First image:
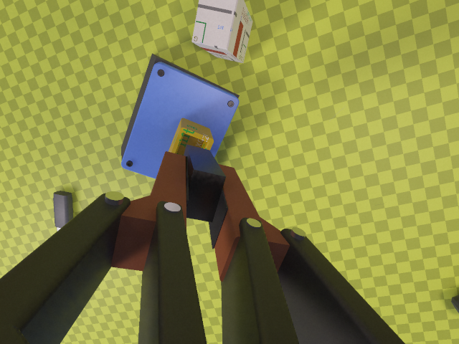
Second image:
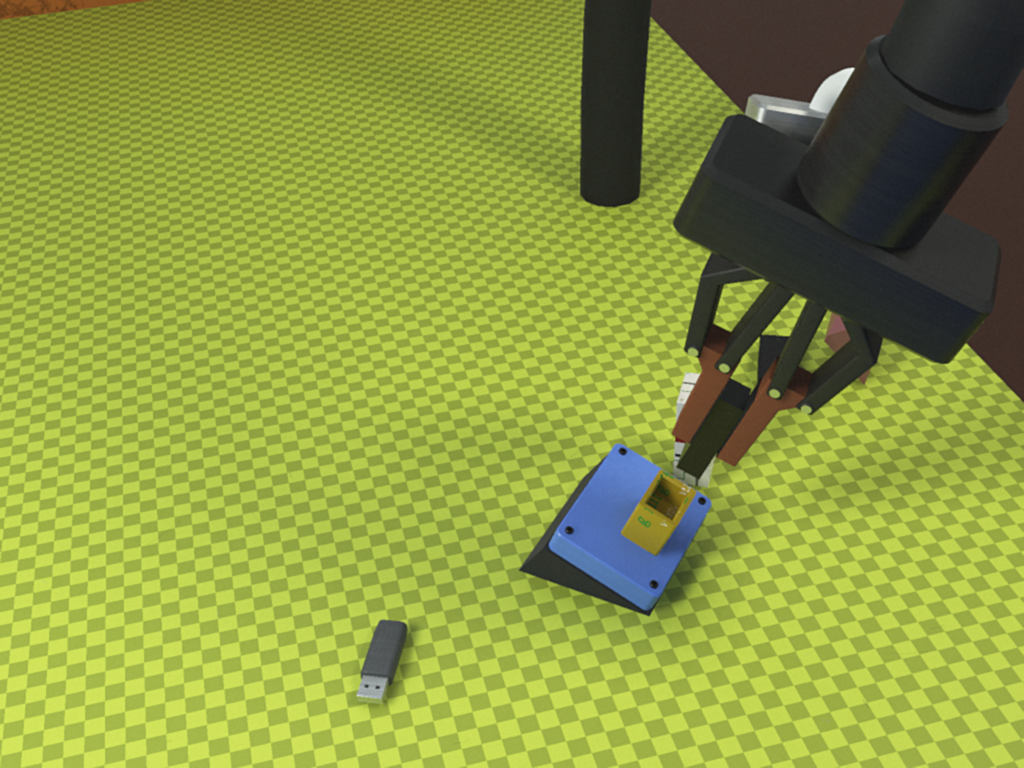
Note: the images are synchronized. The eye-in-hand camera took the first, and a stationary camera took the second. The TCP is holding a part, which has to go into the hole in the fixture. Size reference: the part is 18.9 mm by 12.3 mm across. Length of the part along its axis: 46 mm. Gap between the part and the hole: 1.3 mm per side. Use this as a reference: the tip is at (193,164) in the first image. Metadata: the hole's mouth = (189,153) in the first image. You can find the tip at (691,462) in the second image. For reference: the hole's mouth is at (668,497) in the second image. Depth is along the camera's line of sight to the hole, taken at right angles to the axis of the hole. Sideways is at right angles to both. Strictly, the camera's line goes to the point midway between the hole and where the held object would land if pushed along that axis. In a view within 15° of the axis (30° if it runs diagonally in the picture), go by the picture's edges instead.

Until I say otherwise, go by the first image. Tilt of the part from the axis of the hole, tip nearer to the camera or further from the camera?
Further

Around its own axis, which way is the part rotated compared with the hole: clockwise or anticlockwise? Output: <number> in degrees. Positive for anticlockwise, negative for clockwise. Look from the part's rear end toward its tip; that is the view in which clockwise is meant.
7

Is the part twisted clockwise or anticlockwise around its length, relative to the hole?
Anticlockwise

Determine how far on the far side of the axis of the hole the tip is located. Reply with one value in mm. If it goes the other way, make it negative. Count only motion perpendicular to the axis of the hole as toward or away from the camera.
-3.2

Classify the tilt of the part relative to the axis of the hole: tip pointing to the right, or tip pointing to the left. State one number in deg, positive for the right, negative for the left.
-3

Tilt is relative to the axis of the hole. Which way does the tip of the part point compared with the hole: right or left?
Left

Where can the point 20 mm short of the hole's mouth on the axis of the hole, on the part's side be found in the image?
(190,166)

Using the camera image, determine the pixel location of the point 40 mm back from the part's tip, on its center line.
(201,191)

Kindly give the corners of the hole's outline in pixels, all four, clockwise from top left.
(184,133), (207,142), (194,172), (171,165)

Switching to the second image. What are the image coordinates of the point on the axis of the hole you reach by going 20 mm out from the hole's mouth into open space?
(684,473)

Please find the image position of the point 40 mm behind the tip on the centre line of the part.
(729,403)

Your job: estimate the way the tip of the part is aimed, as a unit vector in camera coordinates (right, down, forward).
[-0.34, 0.71, 0.62]

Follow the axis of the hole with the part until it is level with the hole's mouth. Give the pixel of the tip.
(671,493)

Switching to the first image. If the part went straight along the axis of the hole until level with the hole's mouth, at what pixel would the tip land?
(192,148)
